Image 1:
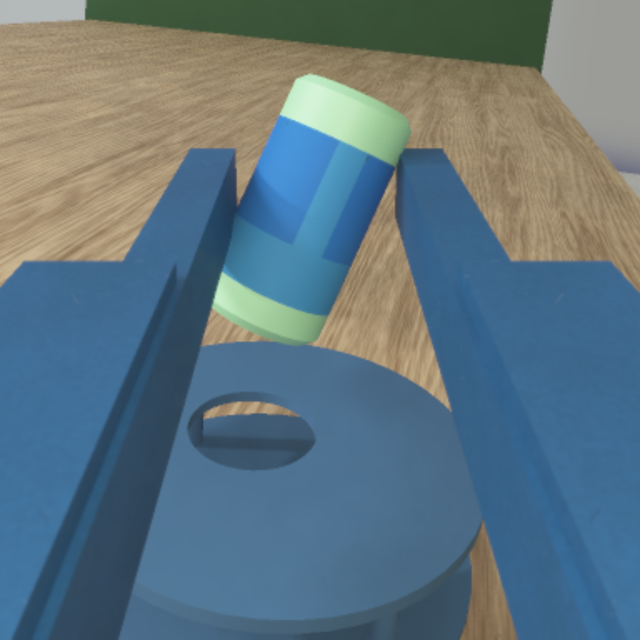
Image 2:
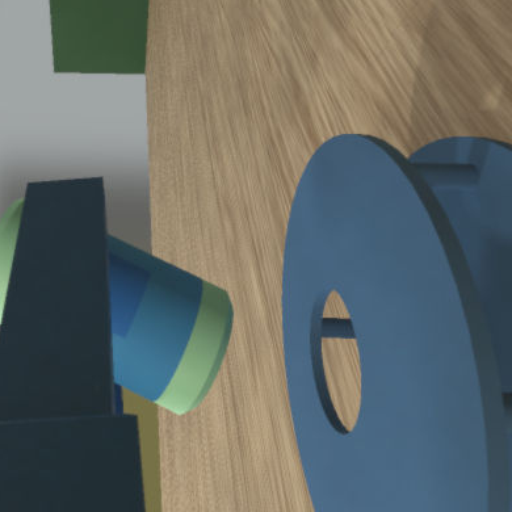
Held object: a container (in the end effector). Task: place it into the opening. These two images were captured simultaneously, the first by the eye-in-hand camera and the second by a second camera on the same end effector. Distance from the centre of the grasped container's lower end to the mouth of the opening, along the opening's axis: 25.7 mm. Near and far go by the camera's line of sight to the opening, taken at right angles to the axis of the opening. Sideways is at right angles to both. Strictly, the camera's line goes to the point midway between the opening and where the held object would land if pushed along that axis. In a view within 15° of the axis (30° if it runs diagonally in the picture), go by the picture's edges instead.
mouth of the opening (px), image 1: [252, 427]
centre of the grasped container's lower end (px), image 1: [256, 319]
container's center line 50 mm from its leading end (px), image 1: [353, 107]
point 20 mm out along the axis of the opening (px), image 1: [259, 345]
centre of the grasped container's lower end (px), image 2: [209, 353]
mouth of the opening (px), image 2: [332, 357]
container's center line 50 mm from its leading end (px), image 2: [2, 252]
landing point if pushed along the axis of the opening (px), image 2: [330, 358]
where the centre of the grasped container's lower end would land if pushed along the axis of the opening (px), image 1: [248, 425]
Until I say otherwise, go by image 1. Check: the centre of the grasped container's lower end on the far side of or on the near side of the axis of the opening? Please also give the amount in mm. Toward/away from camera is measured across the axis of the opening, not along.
far side, 0.6 mm
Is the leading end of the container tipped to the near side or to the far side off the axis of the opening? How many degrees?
near side, 12.3°
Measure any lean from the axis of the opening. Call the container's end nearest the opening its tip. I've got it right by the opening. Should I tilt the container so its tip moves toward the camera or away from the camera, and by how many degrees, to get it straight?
Tip away from the camera, 12.3°
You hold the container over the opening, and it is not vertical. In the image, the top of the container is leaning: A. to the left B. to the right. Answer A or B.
B
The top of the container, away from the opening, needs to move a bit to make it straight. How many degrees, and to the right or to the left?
20.0° to the left
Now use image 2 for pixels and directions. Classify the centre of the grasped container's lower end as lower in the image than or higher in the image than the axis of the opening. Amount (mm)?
lower, 0.3 mm
